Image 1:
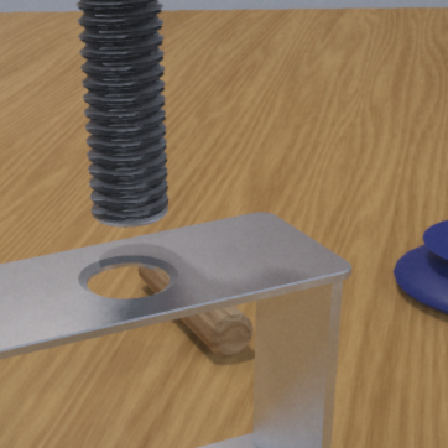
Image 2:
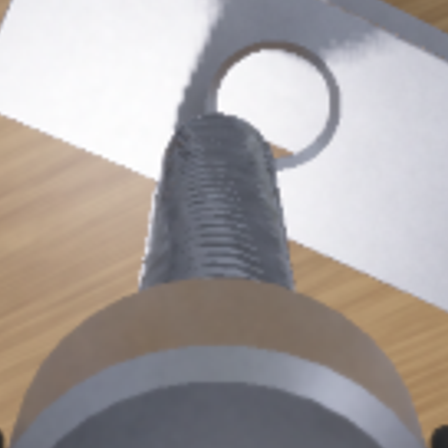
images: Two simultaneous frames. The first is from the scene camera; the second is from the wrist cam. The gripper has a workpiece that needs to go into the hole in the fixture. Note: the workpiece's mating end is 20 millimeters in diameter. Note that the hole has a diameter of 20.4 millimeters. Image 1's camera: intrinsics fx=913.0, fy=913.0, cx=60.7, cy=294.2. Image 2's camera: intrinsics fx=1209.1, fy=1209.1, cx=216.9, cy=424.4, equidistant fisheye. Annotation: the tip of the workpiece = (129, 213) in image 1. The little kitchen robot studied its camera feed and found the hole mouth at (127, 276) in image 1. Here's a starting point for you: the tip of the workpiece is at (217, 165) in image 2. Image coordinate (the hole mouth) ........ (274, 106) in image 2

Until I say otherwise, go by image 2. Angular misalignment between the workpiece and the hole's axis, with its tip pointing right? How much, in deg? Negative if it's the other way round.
-0.4
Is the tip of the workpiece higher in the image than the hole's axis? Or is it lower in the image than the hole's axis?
Lower
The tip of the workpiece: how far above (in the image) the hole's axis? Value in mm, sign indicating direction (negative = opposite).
-8.1
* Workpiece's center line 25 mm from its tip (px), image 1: (125, 116)
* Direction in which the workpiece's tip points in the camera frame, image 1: [0.08, 0.89, 0.45]
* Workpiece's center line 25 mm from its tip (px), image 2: (217, 207)
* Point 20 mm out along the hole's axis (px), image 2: (278, 132)
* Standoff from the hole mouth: 11.2 mm
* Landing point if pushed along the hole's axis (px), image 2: (217, 149)
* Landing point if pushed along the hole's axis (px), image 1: (131, 254)
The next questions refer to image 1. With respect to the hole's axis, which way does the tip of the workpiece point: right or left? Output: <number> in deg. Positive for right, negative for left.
0.4
